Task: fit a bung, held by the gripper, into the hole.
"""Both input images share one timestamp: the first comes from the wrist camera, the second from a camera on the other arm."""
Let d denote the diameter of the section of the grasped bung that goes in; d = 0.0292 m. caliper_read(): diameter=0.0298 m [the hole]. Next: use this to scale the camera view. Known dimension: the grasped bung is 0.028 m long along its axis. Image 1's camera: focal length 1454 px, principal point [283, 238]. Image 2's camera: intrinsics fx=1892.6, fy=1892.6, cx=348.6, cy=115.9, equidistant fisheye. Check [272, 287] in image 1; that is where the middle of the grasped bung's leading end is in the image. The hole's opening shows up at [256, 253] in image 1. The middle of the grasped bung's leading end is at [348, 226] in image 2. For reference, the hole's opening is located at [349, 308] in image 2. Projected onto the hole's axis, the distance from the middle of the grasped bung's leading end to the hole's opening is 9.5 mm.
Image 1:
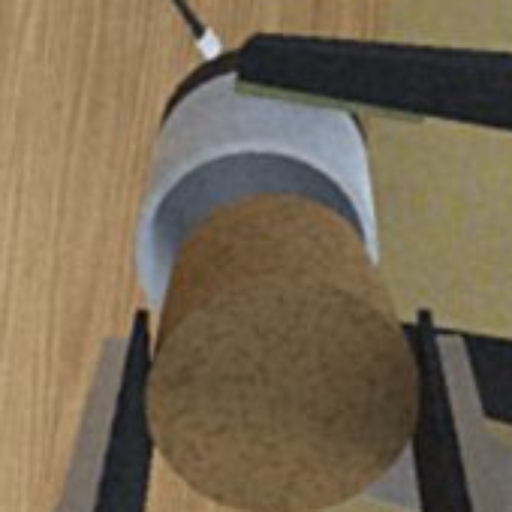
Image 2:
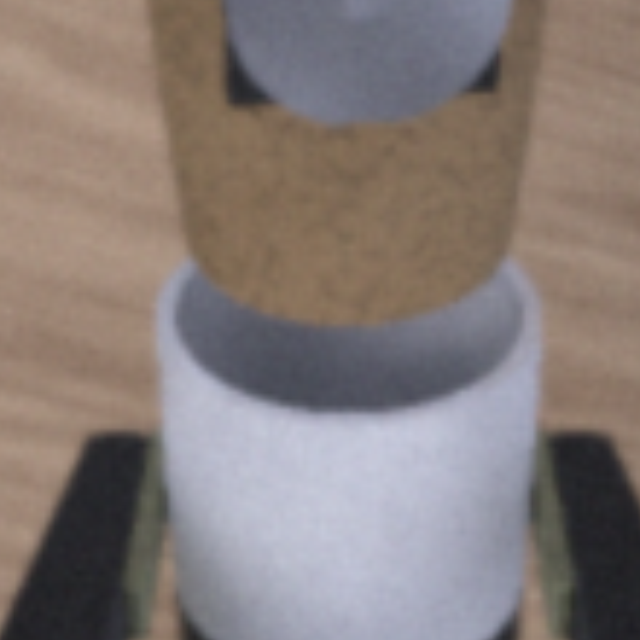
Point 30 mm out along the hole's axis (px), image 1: [252, 365]
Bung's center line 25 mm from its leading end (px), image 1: [282, 389]
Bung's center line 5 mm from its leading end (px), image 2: [348, 175]
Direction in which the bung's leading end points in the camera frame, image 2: [0.01, 0.85, 0.52]
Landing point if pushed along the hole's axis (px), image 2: [348, 323]
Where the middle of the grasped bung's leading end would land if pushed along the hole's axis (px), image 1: [272, 255]
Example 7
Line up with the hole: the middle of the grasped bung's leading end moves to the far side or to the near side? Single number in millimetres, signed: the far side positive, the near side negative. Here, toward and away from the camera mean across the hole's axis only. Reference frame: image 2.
2
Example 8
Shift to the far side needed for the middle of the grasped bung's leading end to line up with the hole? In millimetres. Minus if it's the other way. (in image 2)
2
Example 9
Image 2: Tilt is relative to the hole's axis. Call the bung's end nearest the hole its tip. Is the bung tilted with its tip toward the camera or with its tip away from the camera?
It's tilted 3.2° with its tip away from the camera.
